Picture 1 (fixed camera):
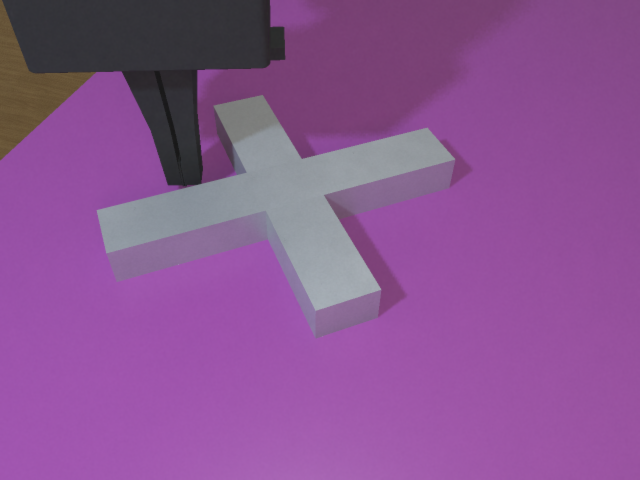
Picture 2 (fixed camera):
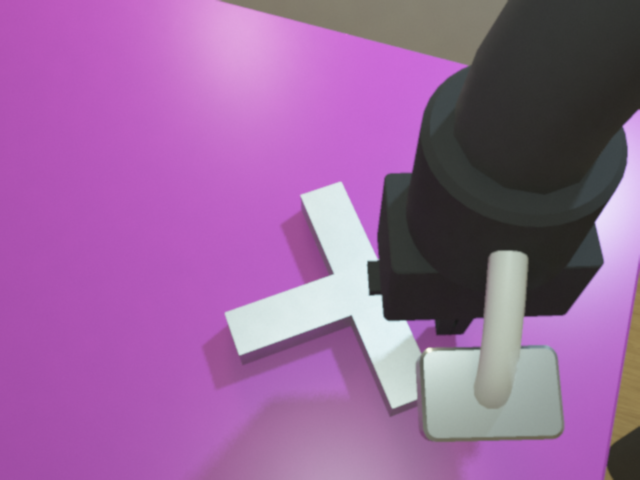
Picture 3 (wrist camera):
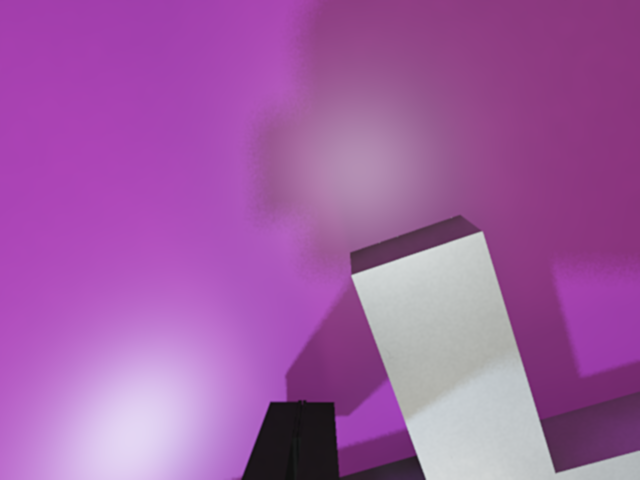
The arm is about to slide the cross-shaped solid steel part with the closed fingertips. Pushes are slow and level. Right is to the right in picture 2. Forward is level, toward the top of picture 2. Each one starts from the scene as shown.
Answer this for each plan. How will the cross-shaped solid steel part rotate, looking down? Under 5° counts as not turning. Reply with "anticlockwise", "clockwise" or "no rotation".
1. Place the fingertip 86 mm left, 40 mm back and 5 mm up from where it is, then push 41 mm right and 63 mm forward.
no rotation
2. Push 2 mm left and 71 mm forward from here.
anticlockwise
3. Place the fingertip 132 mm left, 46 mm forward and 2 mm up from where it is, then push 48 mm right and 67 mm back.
anticlockwise
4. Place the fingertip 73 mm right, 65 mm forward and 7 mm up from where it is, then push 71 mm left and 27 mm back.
no rotation
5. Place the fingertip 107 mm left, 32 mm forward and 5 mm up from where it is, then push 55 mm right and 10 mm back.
no rotation
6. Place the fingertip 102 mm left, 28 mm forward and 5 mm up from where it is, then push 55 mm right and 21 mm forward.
clockwise
